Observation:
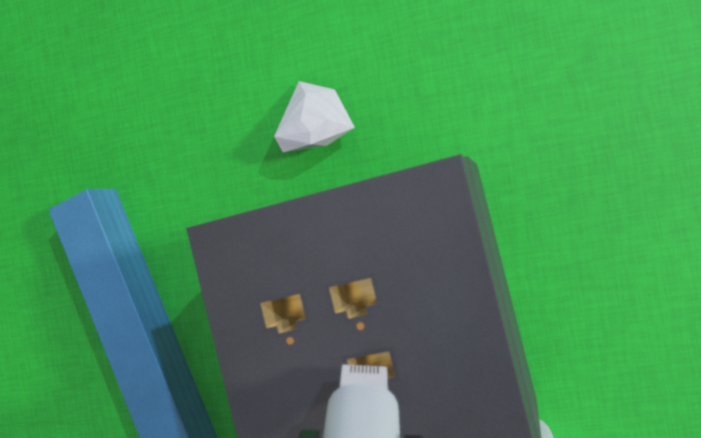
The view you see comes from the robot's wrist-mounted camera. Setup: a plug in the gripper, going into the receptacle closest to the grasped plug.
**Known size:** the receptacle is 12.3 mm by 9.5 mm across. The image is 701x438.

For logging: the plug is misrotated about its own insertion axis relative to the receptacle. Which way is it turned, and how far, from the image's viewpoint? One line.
clockwise 18 degrees

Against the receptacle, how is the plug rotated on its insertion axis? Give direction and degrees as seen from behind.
Clockwise 18°

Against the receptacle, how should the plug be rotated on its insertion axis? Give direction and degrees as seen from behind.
Anticlockwise 18°

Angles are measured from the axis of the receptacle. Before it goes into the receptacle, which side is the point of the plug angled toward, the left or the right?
It's angled toward the left.

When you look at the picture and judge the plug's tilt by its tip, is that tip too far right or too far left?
The tip is too far left.

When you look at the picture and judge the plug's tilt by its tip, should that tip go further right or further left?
The tip should go further right.

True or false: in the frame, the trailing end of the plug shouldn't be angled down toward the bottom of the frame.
True

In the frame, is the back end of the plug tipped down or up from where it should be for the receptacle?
down

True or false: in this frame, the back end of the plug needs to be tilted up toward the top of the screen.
True
